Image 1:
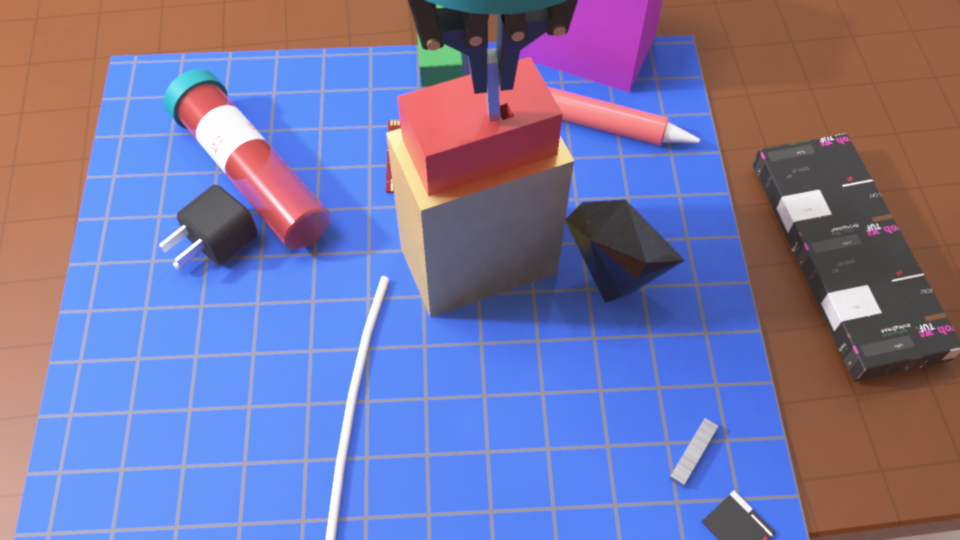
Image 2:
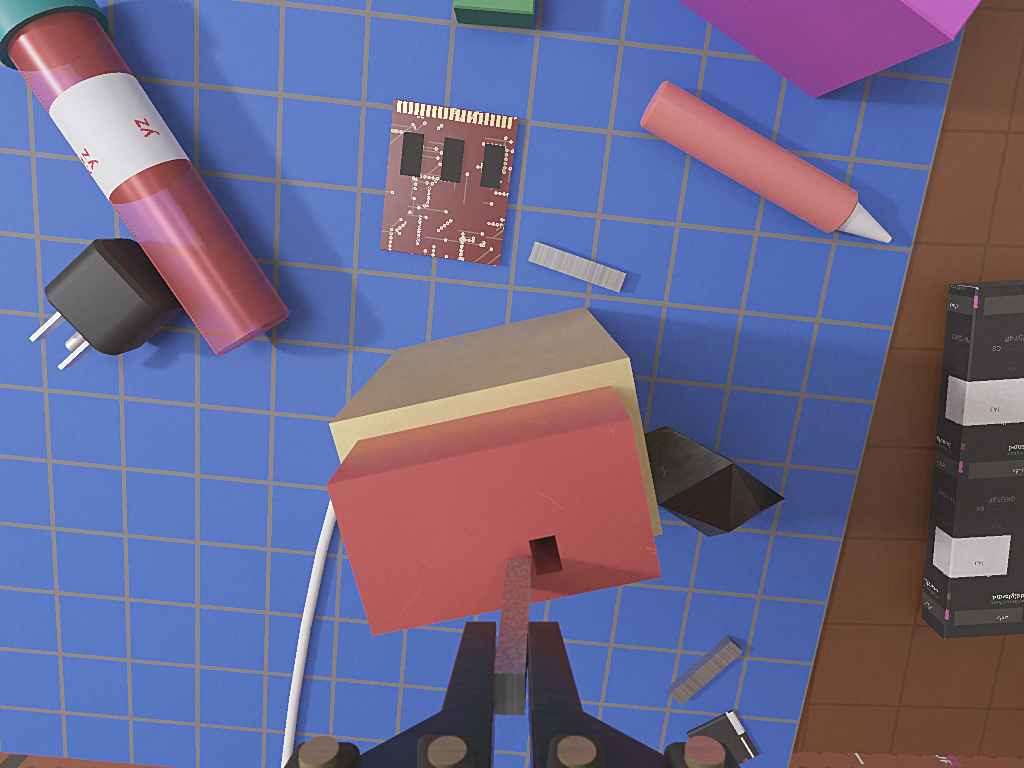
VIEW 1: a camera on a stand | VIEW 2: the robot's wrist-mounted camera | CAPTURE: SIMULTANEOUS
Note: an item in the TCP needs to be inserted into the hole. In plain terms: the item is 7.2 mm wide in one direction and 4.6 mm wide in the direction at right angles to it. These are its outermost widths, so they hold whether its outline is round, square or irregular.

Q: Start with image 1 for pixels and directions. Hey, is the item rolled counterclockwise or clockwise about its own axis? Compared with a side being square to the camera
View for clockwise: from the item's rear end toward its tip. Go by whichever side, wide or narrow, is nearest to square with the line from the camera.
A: counterclockwise
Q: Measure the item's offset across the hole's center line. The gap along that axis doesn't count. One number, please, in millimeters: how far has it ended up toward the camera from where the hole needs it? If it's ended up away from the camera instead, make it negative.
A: +3.7 mm
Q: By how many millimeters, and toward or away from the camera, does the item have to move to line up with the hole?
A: 3.7 mm away from the camera.
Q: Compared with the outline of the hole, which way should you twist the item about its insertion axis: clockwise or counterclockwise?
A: Twist it counterclockwise.
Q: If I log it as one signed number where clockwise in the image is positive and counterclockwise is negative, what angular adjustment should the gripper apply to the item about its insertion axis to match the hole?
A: -12.7°
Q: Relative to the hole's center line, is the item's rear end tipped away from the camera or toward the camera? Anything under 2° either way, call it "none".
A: none
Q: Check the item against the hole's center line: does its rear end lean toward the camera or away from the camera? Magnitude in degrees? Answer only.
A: 1.4° toward
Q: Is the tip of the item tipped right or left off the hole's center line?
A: right
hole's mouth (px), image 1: (505, 111)
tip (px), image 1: (493, 114)
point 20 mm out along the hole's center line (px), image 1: (506, 78)
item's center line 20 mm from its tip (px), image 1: (491, 81)
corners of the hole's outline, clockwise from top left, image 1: (495, 106), (507, 102), (514, 116), (502, 120)
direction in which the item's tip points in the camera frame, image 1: [0.05, 0.49, 0.87]
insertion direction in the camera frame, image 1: [0.00, 0.51, 0.86]
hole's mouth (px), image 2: (545, 555)
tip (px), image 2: (519, 574)
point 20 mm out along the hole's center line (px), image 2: (551, 611)
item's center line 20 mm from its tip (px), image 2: (514, 635)
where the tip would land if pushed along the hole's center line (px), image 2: (519, 568)
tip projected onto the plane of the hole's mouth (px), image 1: (493, 118)
